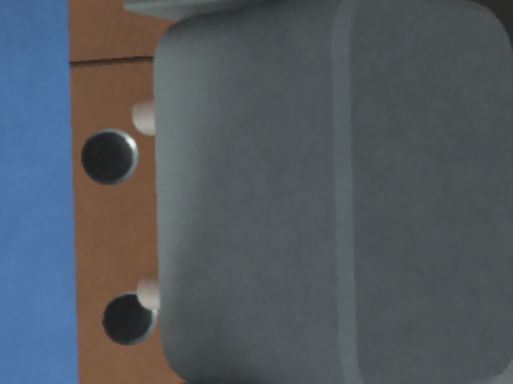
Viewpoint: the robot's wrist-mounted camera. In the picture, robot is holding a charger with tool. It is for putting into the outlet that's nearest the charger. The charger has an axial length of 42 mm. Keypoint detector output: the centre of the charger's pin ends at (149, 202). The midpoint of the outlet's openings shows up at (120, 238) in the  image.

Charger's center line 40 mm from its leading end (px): (423, 196)
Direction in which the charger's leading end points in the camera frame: [-0.77, 0.01, 0.64]
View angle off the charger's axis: 35 degrees
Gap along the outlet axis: 8.0 mm
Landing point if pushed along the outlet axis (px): (125, 195)
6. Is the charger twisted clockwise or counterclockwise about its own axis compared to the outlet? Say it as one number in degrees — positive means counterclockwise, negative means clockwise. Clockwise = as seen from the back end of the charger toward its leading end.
-8
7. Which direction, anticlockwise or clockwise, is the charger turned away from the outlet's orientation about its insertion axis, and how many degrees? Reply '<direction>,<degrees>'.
clockwise,8
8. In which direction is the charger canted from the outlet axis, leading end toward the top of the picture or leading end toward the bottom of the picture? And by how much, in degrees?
Down, 11 degrees
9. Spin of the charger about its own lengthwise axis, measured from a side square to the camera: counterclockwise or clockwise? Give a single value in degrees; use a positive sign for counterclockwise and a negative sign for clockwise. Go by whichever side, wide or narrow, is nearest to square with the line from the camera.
0
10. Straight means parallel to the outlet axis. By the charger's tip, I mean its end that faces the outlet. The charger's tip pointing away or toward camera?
toward
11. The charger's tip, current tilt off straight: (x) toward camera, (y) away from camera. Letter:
x
